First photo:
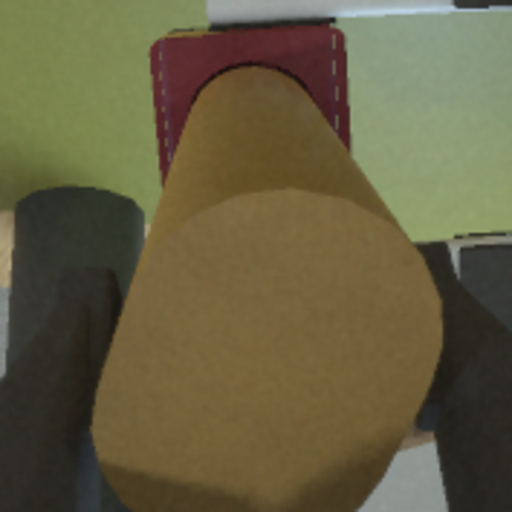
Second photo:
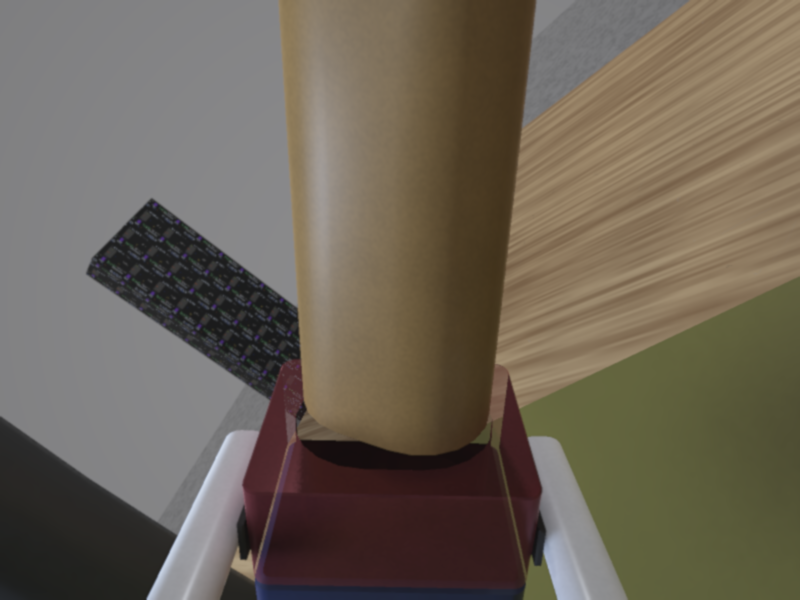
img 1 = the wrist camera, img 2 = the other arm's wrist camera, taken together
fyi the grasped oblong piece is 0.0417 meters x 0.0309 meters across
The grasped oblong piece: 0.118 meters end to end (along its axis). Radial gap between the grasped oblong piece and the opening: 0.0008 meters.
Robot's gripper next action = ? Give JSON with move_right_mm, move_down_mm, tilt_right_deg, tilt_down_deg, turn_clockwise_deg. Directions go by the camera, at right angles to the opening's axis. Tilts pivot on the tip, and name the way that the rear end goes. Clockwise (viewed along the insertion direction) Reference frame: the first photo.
{"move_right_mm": 2.4, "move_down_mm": 0.1, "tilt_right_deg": 0, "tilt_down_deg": 0, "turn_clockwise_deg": -25}
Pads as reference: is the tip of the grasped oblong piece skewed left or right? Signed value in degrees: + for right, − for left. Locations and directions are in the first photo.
0
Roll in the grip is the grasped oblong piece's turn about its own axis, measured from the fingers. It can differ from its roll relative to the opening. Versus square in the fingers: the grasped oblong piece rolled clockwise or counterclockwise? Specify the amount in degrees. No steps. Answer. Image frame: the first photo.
clockwise, 25°
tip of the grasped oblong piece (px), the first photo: [245, 153]
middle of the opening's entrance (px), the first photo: [255, 151]
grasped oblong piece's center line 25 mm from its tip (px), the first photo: [246, 177]
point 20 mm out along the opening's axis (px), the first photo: [257, 169]
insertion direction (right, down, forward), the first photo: [-0.05, -0.19, 0.98]
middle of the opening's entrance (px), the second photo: [394, 417]
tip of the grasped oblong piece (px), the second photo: [395, 399]
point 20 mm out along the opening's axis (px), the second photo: [395, 339]
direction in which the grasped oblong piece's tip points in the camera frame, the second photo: [-0.02, 0.89, 0.45]
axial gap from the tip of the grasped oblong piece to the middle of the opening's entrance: 3.0 mm
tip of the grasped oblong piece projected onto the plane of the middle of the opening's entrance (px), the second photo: [395, 410]
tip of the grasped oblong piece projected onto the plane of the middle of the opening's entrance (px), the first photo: [244, 151]
